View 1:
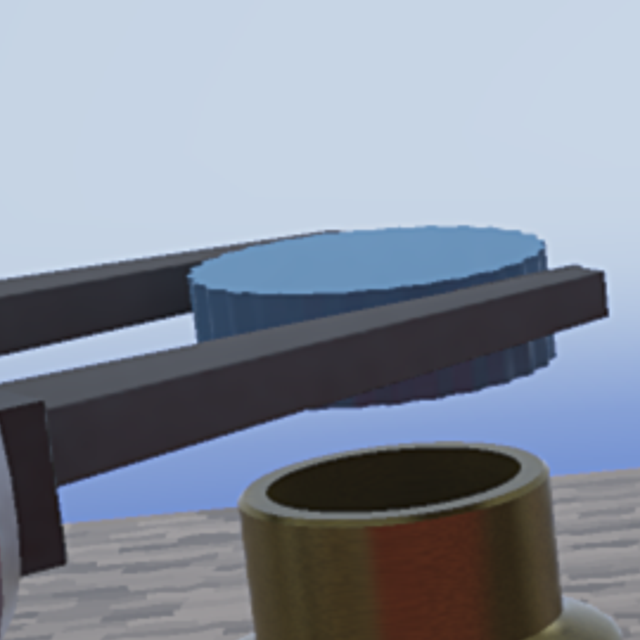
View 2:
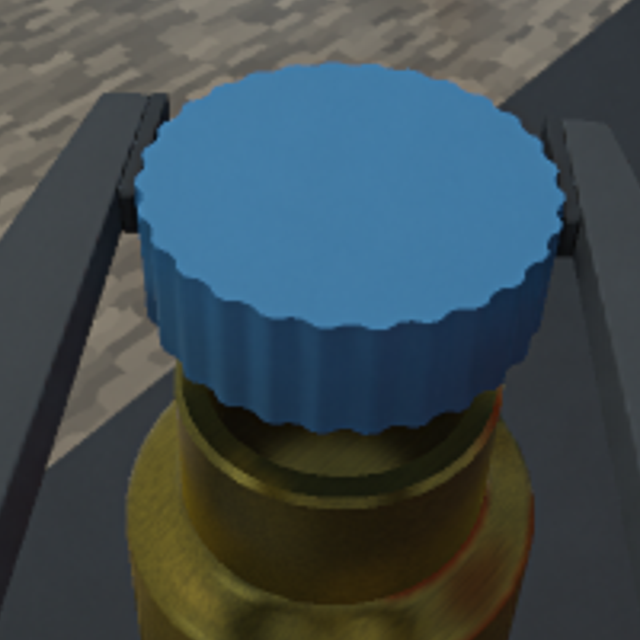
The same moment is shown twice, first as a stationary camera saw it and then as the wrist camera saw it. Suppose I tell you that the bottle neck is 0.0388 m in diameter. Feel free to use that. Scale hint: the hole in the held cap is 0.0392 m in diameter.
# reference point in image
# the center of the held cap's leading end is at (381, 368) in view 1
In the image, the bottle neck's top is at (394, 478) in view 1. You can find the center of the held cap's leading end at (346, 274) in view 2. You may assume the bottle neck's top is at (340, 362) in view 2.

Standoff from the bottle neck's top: 14.3 mm
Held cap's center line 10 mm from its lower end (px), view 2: (350, 204)
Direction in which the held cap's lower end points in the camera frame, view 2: [-0.07, 0.81, 0.58]
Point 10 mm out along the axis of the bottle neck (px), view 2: (344, 301)
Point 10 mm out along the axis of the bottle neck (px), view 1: (385, 401)
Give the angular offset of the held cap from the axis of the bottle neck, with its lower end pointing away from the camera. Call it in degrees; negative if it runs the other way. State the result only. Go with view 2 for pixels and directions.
0
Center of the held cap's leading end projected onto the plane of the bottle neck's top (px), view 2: (341, 363)
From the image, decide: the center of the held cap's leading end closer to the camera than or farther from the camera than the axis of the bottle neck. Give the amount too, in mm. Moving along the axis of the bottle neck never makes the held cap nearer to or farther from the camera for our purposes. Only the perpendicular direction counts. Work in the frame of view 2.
0.1 mm closer
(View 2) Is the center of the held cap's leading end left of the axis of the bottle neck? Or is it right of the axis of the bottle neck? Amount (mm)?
0.1 mm right
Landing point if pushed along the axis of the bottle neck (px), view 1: (394, 478)
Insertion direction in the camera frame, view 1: [0.05, 0.96, 0.27]
